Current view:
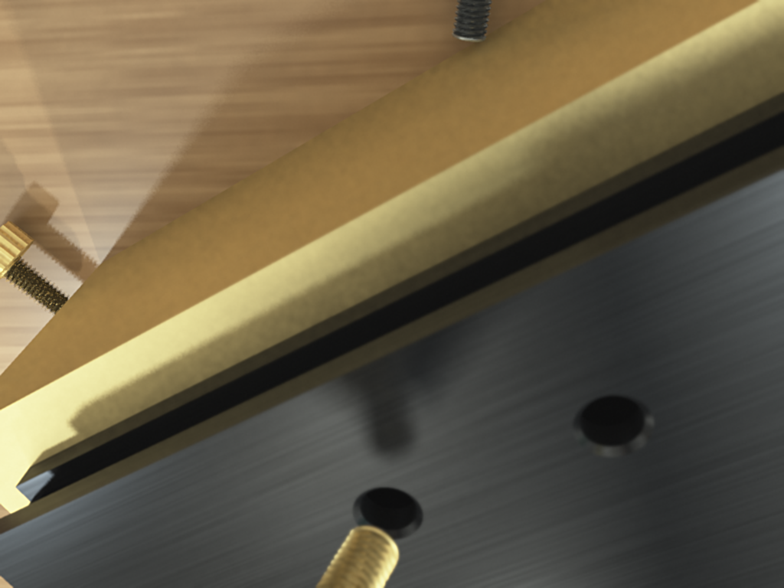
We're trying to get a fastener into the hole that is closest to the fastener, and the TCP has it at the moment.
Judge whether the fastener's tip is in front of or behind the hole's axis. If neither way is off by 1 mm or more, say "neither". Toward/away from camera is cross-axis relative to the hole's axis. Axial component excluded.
in front
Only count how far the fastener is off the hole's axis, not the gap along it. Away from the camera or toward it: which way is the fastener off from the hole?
toward
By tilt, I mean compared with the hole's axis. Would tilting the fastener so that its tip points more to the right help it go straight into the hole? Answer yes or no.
no
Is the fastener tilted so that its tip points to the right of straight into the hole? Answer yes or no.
yes
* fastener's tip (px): (374, 546)
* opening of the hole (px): (387, 513)
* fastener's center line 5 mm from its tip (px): (359, 570)
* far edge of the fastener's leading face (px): (372, 564)
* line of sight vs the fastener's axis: 50 degrees
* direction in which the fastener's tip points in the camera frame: [0.40, -0.43, 0.81]
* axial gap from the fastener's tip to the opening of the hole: 11.8 mm
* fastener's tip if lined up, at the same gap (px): (379, 571)
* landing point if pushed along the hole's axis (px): (383, 489)
